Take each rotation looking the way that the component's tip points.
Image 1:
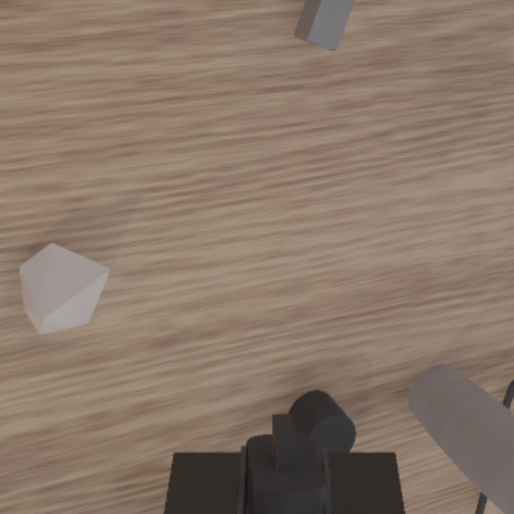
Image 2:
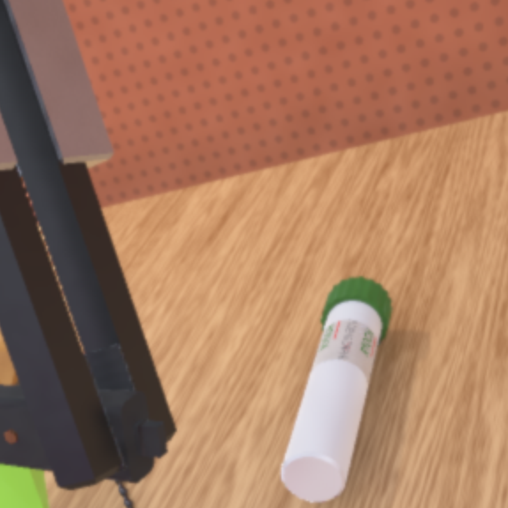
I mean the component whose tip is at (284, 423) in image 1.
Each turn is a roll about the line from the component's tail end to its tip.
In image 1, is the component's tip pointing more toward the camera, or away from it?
toward
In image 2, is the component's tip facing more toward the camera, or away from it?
toward
